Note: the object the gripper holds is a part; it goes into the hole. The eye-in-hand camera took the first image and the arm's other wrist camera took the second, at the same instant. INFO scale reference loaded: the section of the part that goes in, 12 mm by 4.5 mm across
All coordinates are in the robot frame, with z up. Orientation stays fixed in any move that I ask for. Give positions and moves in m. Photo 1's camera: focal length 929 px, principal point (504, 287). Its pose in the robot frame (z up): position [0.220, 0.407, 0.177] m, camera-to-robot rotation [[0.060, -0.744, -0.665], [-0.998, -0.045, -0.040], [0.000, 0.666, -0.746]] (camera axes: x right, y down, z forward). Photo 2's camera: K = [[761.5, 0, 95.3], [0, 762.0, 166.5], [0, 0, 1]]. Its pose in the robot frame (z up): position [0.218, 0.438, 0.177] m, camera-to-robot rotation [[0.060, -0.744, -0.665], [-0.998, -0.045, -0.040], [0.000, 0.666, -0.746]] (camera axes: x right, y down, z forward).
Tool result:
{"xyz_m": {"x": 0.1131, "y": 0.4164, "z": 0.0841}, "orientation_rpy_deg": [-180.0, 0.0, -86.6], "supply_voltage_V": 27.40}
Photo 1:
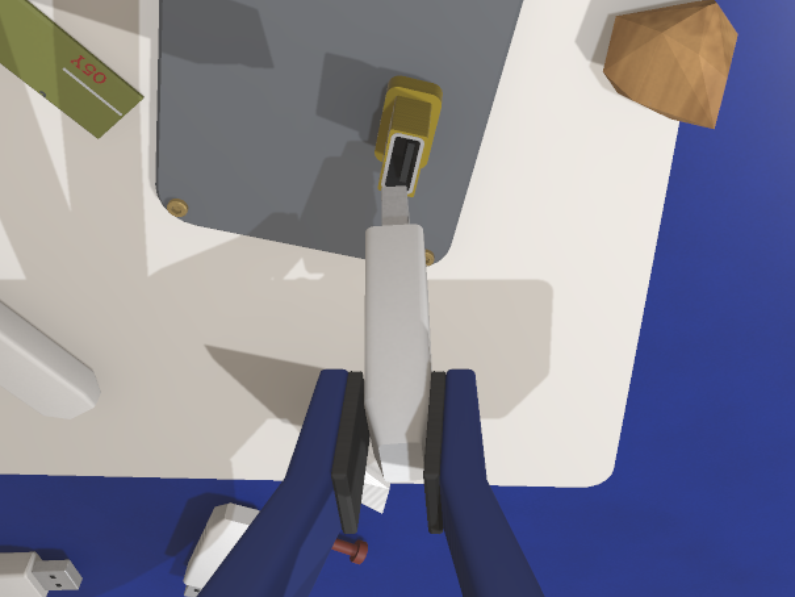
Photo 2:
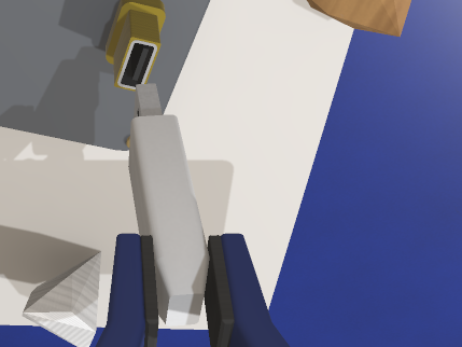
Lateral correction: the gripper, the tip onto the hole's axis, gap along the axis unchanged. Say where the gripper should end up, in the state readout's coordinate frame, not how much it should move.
{"x": 0.1100, "y": 0.4169, "z": 0.0841}
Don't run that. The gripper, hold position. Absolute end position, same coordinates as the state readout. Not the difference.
{"x": 0.1131, "y": 0.4164, "z": 0.0841}
